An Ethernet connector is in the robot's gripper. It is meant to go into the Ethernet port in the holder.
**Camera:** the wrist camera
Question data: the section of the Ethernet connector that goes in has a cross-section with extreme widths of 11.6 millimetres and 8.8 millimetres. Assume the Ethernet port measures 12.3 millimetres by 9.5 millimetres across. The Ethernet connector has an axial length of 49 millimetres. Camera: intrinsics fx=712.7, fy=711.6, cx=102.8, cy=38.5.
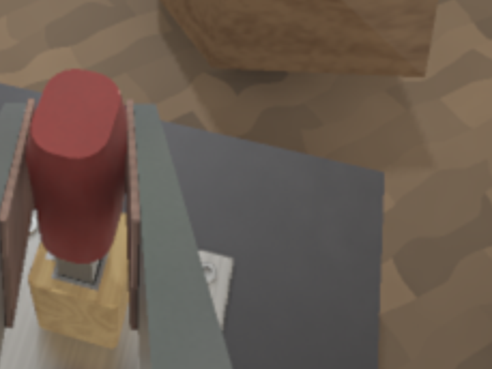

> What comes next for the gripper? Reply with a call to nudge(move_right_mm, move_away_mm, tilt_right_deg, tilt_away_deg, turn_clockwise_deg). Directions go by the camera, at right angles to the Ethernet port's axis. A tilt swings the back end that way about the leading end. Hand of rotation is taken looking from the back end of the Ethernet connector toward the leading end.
nudge(0.2, 0.2, 0, 0, 0)
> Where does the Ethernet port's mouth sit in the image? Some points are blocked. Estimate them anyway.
(85, 249)
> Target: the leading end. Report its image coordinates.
(84, 249)
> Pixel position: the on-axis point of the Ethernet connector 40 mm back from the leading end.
(78, 144)
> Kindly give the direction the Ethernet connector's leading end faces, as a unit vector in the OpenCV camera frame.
[0.00, 0.62, 0.78]
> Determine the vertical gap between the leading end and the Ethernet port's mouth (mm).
0.2 mm
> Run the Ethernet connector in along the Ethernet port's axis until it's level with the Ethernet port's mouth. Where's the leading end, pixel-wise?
(84, 250)
